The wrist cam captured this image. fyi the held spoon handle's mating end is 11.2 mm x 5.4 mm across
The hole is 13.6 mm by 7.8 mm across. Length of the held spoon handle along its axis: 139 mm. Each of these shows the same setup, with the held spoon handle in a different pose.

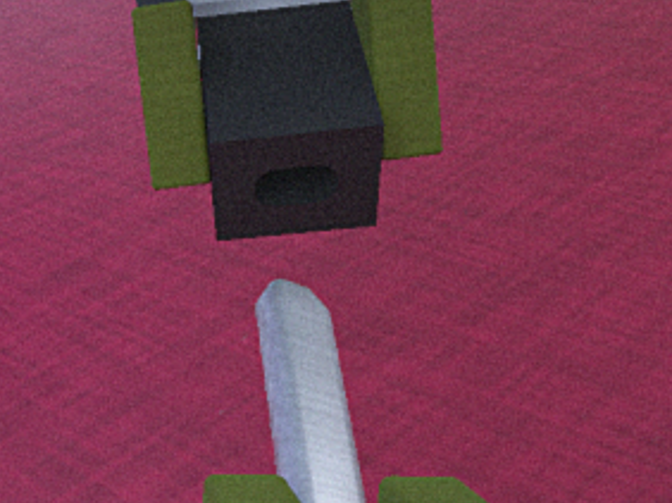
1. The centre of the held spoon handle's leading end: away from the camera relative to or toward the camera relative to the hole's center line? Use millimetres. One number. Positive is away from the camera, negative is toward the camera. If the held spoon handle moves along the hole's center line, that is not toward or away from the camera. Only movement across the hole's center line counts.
-4.2
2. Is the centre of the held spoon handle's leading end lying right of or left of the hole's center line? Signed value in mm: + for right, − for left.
-3.6

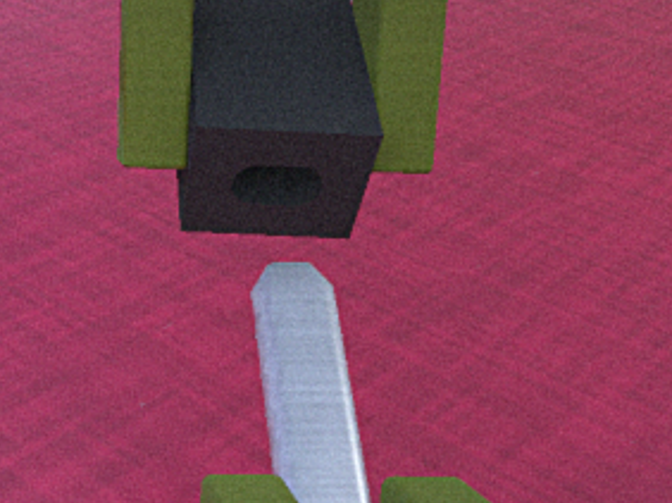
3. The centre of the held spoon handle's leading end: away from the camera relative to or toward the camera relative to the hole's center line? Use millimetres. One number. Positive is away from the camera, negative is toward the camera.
0.0
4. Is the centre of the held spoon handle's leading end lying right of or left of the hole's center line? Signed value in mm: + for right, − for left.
0.0

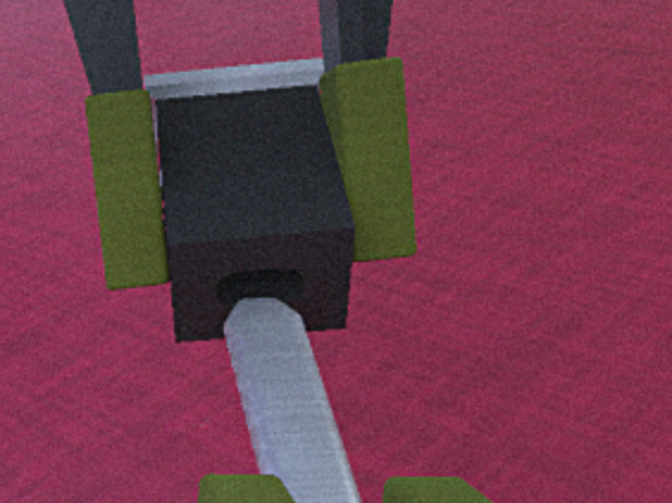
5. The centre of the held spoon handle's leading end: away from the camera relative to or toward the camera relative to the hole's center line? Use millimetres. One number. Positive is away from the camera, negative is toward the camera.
-2.5
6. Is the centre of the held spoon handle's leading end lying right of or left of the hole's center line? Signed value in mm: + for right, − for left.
-0.9

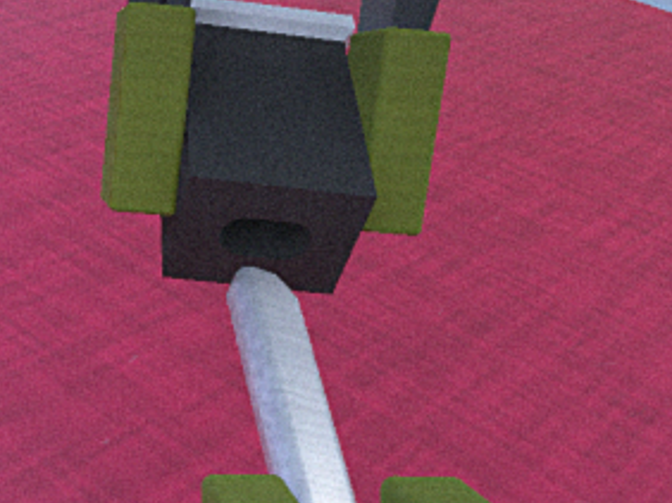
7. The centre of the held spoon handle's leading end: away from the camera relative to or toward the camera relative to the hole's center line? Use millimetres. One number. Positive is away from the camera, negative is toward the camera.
-1.5
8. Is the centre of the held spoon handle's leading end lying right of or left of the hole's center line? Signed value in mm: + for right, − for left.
-1.8

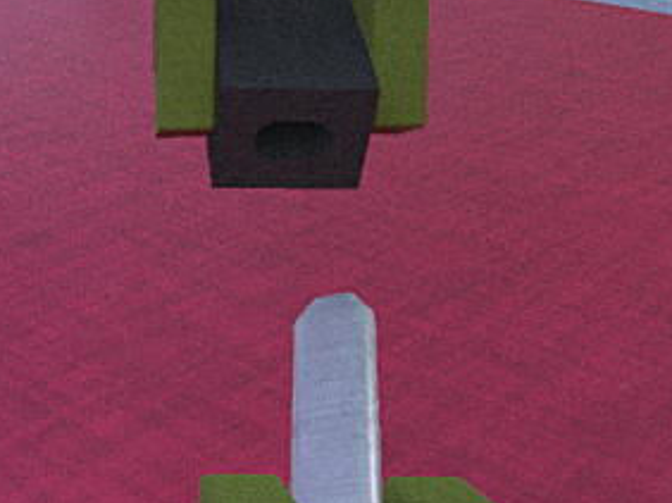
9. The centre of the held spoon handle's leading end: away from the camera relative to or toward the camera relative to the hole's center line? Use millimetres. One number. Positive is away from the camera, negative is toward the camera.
-3.1
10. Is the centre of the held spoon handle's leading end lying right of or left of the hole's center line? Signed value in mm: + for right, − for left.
0.9

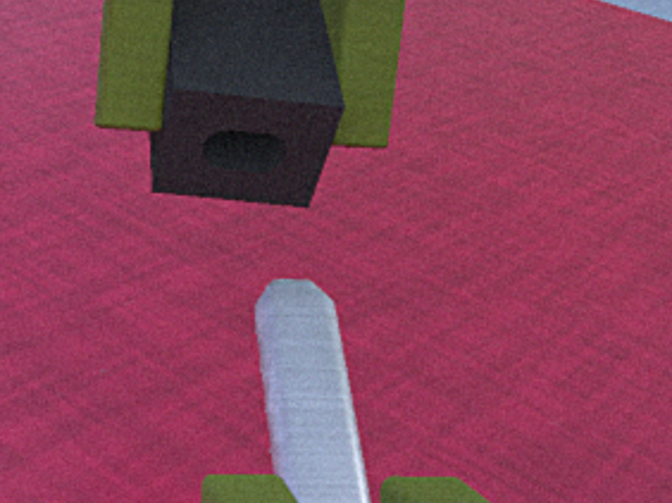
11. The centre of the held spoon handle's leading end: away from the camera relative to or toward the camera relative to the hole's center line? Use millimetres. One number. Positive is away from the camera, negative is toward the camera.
1.2
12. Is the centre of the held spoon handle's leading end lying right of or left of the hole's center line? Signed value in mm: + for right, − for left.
4.0

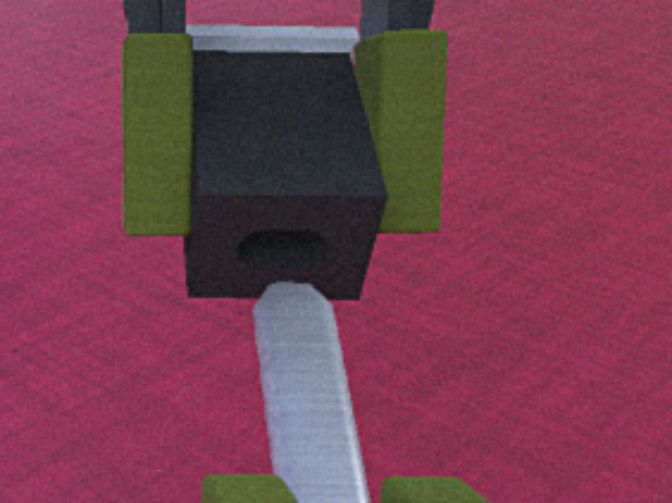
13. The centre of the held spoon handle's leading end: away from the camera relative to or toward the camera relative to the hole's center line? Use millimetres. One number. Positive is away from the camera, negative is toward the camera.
0.0
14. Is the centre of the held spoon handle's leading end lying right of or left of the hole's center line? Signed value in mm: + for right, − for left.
0.0
